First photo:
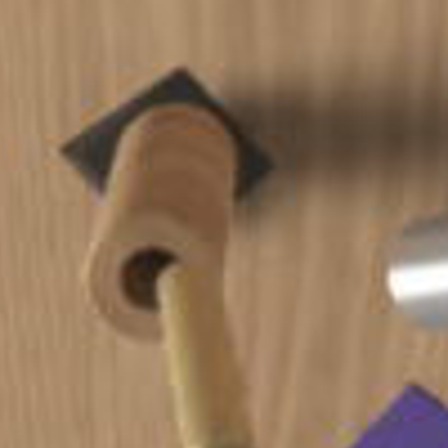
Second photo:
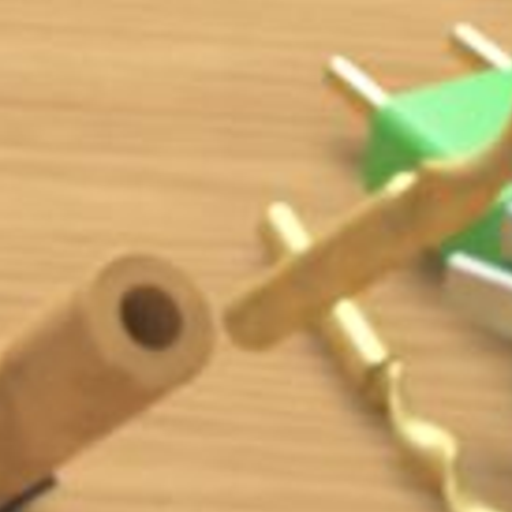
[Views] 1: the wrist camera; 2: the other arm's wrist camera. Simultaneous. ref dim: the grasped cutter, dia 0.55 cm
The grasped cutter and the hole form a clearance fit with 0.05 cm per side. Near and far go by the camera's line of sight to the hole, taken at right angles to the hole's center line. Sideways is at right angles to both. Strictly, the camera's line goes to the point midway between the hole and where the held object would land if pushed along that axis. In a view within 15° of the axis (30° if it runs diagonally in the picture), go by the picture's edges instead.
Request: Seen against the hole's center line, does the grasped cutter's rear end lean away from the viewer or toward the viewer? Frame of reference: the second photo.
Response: Toward
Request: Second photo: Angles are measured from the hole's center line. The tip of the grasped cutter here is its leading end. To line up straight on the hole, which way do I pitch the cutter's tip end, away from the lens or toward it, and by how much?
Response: Toward the lens, 11°
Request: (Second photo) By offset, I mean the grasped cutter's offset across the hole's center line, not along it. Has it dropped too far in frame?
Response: Yes
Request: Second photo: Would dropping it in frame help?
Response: No
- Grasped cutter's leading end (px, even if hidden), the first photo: (188, 284)
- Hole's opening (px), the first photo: (152, 279)
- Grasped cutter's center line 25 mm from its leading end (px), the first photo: (215, 424)
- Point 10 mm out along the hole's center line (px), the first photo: (145, 315)
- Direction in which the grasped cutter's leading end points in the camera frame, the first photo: [0.00, -0.53, 0.85]
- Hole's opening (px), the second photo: (150, 317)
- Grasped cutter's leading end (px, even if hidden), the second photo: (250, 322)
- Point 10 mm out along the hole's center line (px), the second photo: (207, 275)
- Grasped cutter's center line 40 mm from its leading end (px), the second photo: (480, 171)
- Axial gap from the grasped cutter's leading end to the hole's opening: 11.6 mm
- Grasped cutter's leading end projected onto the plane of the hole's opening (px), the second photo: (183, 367)
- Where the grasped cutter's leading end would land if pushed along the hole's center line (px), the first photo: (195, 243)
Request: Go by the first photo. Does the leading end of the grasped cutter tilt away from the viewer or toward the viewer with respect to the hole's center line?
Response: Toward
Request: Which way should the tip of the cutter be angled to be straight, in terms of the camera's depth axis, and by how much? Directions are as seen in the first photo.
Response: Away from the camera, 6°
